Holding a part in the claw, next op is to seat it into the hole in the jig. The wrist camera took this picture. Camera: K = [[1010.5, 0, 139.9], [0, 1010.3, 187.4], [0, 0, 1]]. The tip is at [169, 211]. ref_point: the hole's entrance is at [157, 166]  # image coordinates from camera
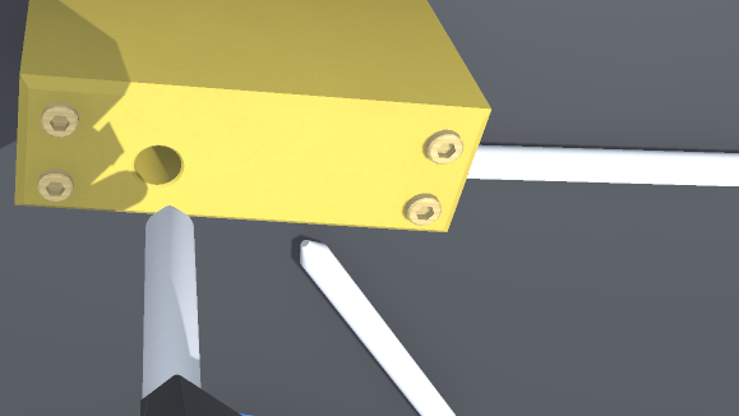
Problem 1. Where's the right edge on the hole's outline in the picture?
[181, 164]
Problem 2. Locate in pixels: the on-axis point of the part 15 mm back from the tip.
[170, 289]
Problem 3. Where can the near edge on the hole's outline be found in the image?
[156, 147]
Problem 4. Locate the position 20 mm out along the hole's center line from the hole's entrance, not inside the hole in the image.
[165, 263]
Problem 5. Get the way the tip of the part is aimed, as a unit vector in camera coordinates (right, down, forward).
[0.02, -0.58, 0.81]
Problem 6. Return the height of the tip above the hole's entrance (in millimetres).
10
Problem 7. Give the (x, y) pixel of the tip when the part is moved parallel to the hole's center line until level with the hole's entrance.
[165, 167]
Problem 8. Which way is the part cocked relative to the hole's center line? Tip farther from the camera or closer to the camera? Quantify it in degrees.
1° farther
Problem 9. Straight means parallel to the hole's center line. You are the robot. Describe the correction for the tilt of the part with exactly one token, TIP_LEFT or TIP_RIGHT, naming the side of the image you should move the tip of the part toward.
TIP_LEFT
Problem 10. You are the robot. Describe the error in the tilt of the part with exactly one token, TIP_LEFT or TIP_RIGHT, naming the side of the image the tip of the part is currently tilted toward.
TIP_RIGHT
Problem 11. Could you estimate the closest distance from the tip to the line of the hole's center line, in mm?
1
